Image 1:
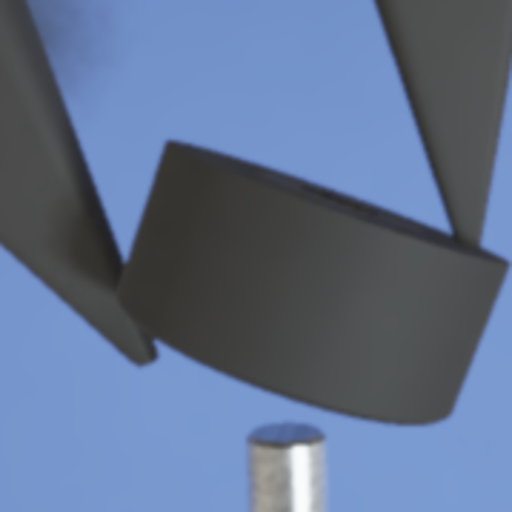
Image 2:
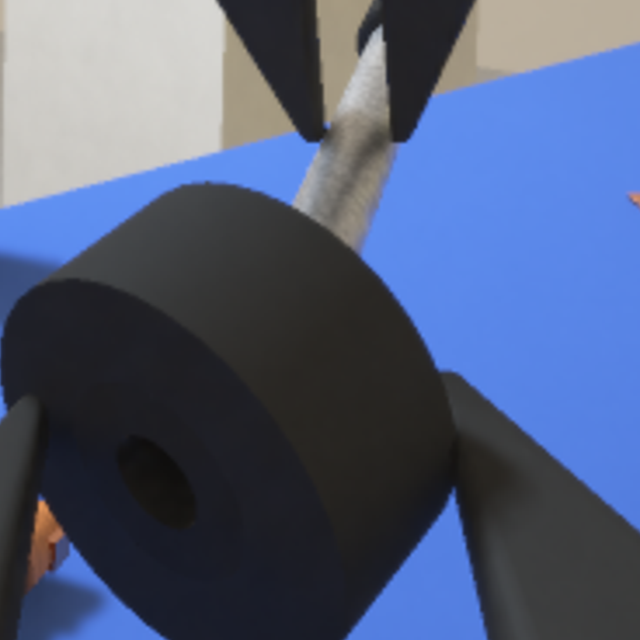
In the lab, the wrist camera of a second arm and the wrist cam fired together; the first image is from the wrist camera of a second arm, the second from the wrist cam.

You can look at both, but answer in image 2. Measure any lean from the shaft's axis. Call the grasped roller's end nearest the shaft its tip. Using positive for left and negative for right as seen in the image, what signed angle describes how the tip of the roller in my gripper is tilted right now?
-19°

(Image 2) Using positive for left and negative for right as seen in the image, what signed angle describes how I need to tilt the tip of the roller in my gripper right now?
19°

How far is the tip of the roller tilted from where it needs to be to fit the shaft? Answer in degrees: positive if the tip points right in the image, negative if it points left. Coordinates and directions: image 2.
+19°

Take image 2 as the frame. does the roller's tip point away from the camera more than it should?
no

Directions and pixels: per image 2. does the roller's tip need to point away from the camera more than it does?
yes

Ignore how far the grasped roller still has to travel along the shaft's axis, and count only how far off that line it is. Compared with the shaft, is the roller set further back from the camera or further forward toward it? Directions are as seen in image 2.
Further back

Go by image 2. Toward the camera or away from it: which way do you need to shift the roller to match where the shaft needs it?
Toward

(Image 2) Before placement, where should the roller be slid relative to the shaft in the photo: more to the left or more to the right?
It should be slid more to the left.

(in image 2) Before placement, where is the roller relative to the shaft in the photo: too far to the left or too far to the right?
It's too far to the right.
